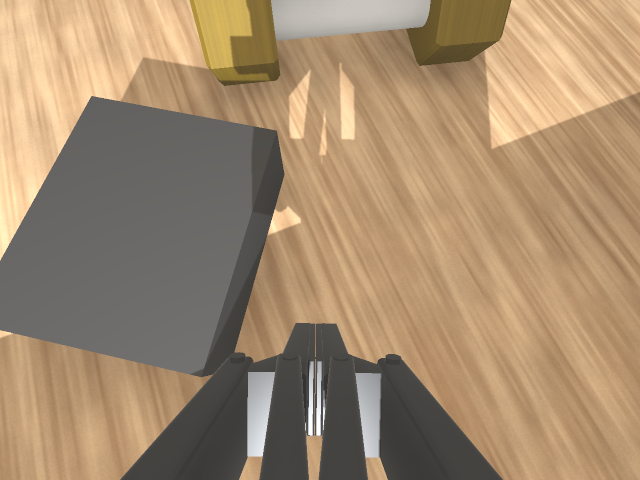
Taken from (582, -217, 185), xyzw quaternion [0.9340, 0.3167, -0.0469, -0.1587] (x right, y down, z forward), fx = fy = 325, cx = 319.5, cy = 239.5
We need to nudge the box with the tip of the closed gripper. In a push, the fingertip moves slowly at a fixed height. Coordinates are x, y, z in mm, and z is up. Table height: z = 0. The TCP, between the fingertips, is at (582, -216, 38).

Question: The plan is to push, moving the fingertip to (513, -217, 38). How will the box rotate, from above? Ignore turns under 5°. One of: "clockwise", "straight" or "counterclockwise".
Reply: straight
